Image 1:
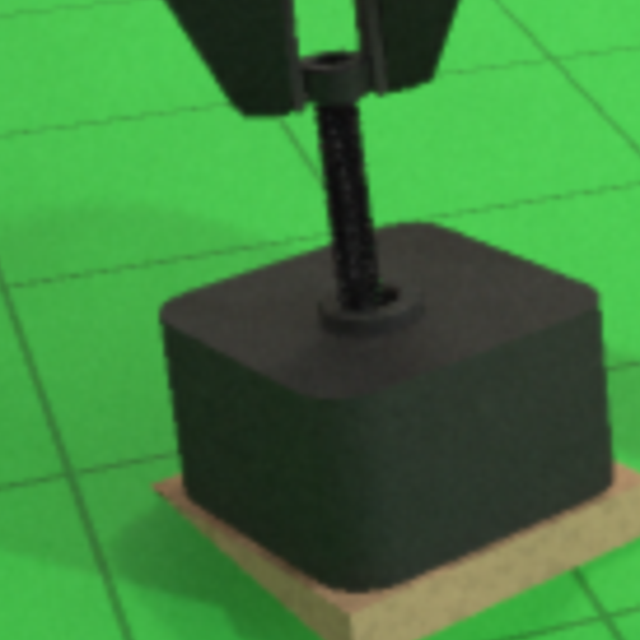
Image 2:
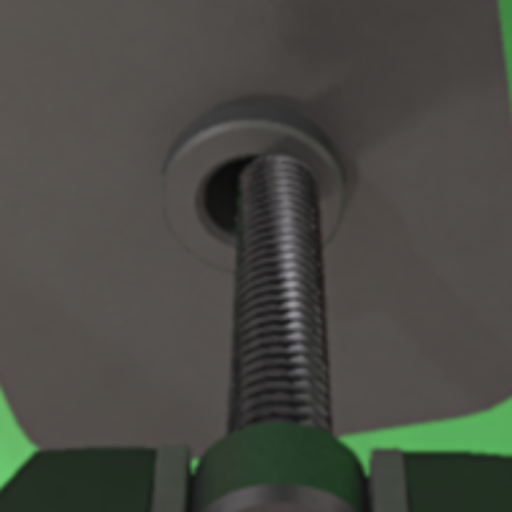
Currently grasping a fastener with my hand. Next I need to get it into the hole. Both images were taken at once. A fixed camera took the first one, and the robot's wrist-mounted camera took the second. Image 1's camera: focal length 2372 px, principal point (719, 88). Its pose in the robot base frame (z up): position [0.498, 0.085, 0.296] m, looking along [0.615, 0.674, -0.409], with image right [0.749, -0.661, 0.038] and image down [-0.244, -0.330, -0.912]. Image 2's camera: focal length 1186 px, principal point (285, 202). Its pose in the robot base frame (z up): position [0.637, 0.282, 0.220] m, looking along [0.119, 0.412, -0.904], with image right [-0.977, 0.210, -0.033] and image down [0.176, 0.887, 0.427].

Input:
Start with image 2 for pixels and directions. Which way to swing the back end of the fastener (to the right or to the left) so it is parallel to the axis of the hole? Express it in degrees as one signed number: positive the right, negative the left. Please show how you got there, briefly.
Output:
Tip at (279, 186)
20 mm back along its center line: (279, 371)
If it were straight, that would be at (277, 371)
The difference has a component of 2.1 px to the right
At about 17.03 px/mm, that's 2.1 / 17.03 = 0.1 mm
Its back end leans asin(0.1 / 20) = 0° that way
=> 0
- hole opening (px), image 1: (369, 296)
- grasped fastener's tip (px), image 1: (360, 302)
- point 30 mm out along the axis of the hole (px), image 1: (345, 82)
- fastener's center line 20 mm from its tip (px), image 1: (342, 160)
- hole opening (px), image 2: (253, 203)
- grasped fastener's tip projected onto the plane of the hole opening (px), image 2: (279, 185)
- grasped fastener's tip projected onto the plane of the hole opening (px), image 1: (360, 303)
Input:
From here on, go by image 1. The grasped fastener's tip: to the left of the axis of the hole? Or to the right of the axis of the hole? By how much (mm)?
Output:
1.3 mm left
